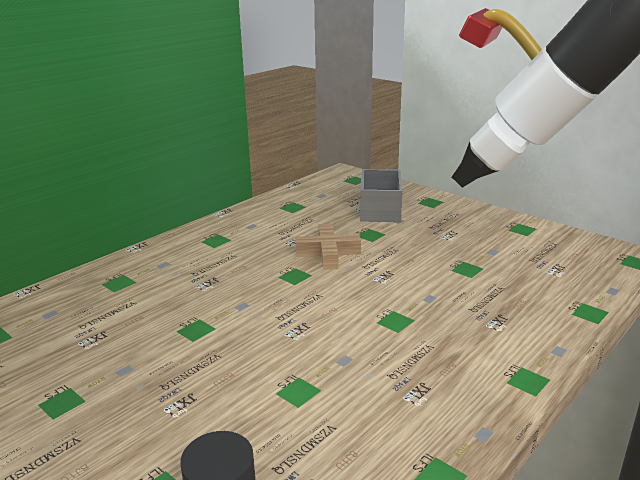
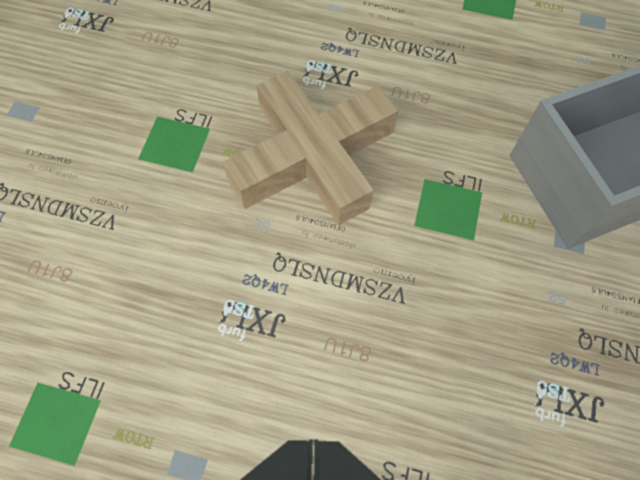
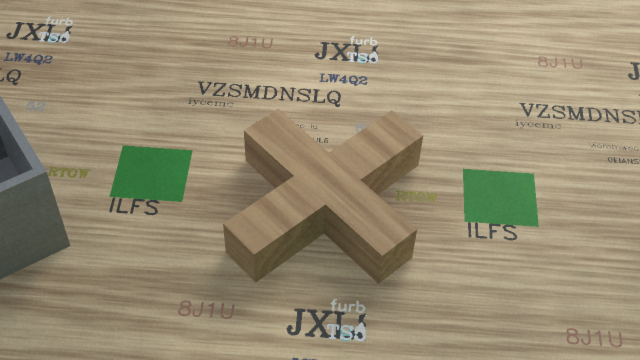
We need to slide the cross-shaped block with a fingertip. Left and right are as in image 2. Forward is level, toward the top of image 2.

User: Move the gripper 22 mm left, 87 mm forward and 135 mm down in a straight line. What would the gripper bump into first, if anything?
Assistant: The table
